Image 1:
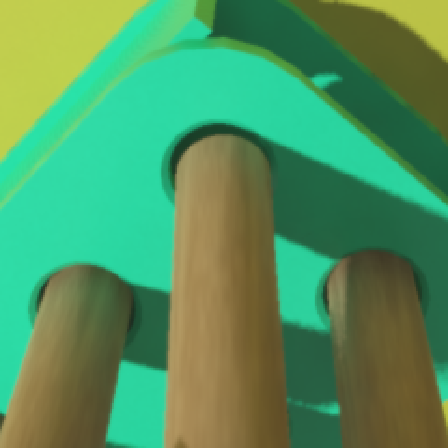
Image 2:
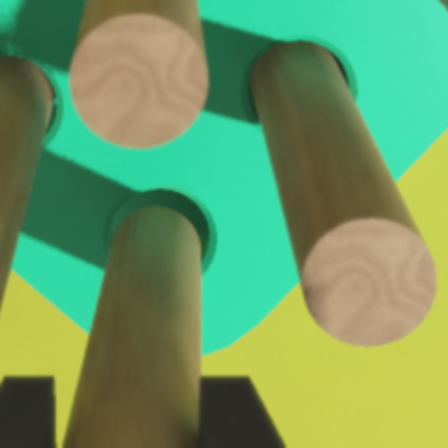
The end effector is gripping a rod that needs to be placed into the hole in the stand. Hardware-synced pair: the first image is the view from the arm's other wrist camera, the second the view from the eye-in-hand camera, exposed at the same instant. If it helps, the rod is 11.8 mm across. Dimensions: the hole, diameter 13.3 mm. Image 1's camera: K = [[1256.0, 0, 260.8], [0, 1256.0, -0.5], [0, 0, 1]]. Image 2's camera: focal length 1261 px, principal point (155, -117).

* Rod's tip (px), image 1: (223, 175)
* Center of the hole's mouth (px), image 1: (219, 173)
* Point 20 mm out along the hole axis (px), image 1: (214, 249)
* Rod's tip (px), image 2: (155, 251)
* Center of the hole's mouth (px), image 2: (159, 239)
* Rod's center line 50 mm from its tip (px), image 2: (136, 412)
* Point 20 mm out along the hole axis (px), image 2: (160, 312)
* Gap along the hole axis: 2 mm
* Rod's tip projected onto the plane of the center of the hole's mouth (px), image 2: (155, 245)
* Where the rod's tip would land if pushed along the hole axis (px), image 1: (223, 168)
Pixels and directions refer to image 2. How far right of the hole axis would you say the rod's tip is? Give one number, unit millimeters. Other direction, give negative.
-1
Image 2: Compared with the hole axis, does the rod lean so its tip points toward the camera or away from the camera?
Away
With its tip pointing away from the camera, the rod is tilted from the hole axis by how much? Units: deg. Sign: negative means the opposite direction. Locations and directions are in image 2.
8
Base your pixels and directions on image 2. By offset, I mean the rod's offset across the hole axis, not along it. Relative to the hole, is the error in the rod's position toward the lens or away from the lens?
Away from the lens
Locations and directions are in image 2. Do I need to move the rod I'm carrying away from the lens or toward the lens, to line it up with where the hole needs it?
I need to move it toward the lens.
